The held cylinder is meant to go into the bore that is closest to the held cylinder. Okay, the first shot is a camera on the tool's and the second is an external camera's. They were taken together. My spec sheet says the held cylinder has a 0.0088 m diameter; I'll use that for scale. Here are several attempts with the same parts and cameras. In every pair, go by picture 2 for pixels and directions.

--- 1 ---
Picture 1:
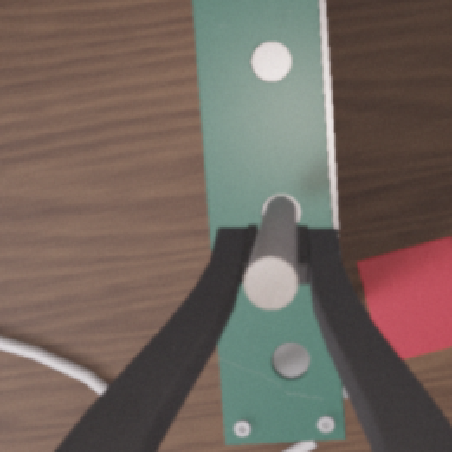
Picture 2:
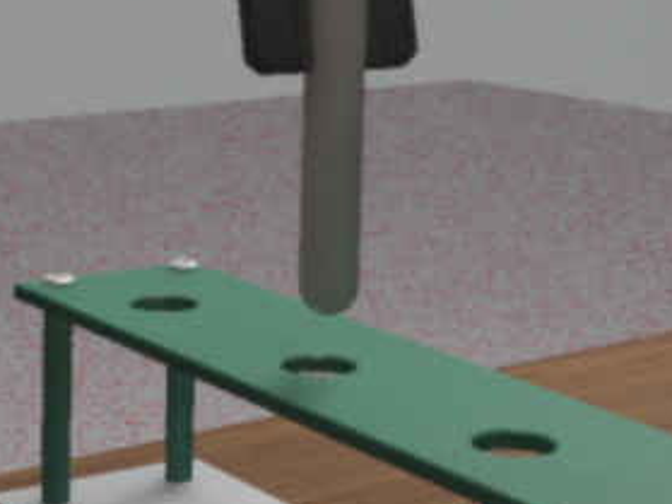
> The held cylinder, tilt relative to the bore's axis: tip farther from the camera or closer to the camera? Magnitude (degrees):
0°
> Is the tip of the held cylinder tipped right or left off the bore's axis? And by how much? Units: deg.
0°
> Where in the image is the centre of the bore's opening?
[318, 365]
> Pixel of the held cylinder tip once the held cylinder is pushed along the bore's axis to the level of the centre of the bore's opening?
[326, 369]
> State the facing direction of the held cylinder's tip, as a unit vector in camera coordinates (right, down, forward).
[-0.02, 1.00, 0.08]

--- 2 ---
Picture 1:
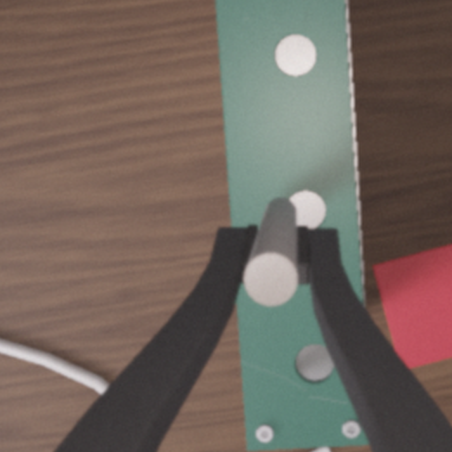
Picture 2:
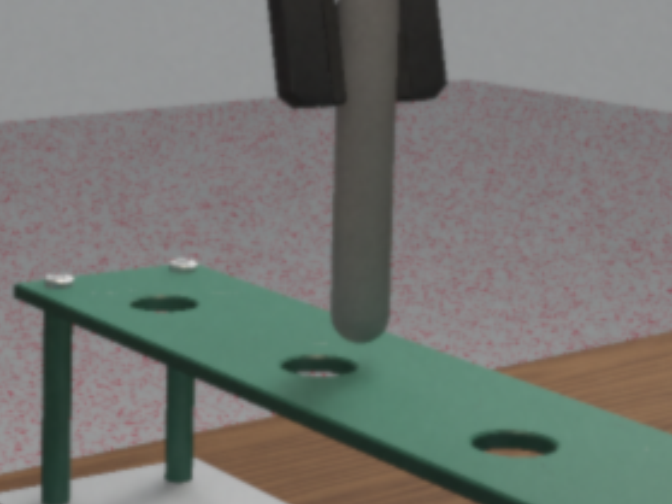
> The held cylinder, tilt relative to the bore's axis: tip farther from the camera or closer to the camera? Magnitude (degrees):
0°
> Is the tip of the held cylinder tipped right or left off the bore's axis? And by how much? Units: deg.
0°
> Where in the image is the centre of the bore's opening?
[318, 365]
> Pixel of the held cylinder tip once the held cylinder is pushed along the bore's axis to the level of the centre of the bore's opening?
[358, 360]
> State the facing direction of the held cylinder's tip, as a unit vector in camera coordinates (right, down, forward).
[-0.02, 1.00, 0.08]
